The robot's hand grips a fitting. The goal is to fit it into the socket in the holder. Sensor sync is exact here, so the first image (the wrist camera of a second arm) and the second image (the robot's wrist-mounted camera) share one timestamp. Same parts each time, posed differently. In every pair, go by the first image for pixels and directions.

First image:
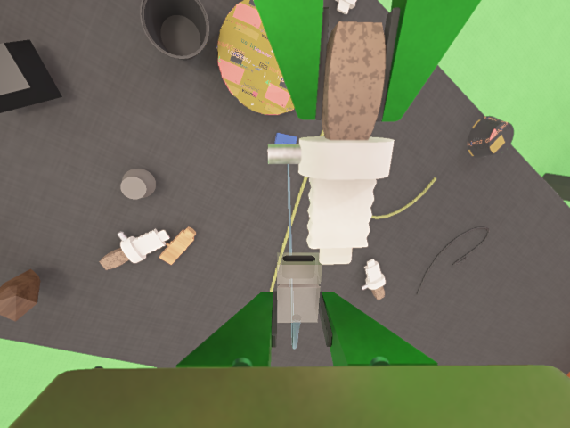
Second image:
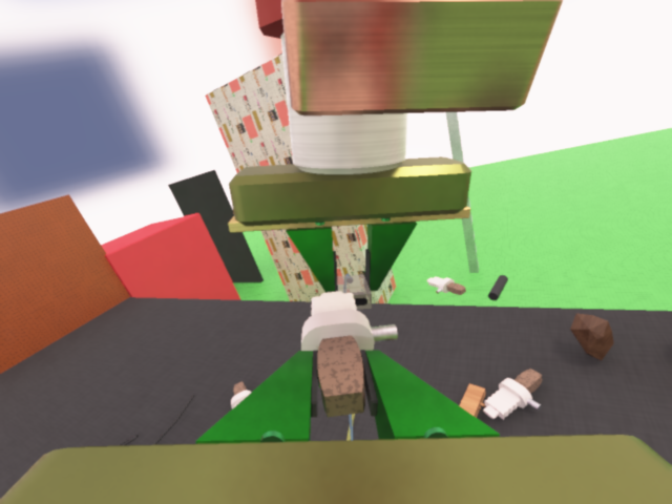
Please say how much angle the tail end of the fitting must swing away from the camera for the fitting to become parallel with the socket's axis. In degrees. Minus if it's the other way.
-2
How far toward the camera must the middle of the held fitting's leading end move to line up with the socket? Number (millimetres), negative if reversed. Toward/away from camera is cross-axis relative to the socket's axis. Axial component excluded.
-5
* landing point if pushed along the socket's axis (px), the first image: (334, 268)

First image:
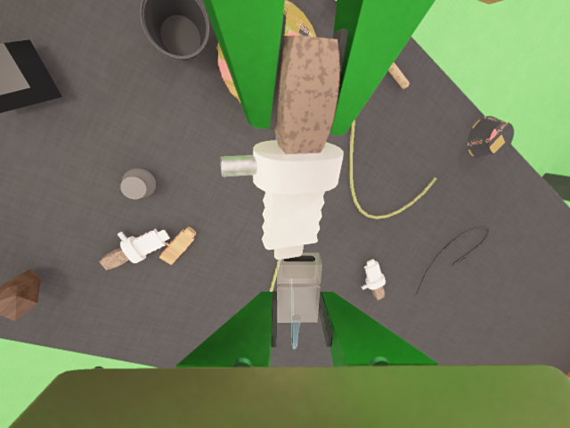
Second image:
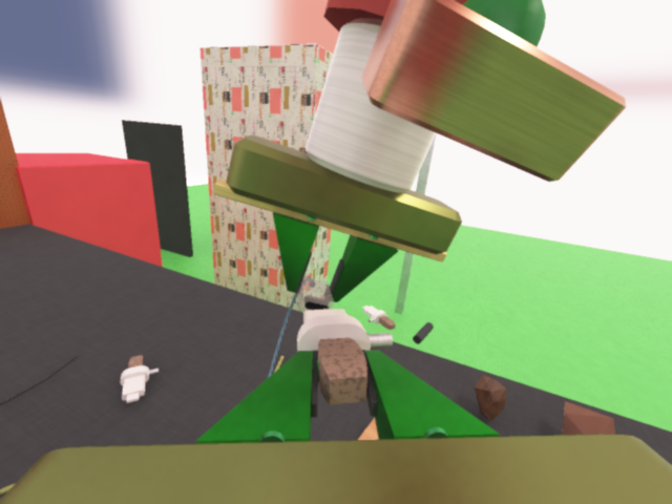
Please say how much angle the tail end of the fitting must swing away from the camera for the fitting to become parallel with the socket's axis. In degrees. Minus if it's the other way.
9
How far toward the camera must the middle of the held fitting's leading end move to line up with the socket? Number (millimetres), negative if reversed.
1
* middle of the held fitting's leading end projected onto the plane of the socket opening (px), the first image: (288, 256)

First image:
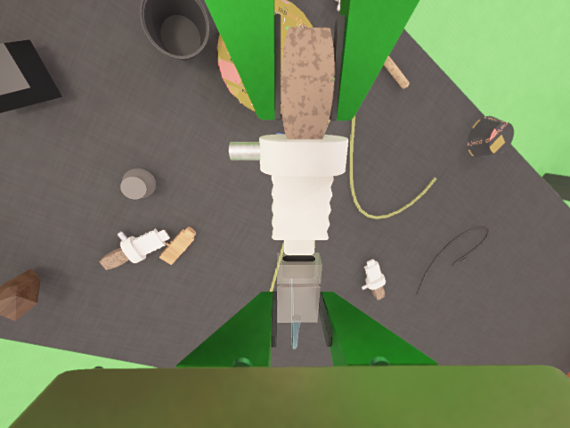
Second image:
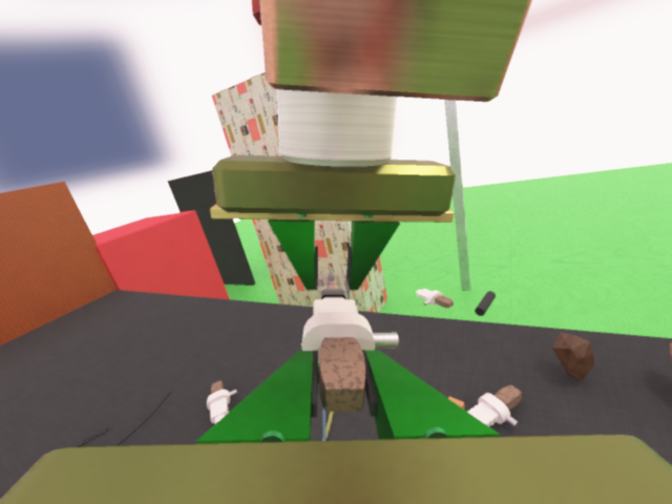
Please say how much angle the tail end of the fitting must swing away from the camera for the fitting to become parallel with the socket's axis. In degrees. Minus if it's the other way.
0
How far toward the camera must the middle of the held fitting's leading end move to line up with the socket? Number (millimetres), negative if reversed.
0
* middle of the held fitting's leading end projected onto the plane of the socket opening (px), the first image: (298, 258)
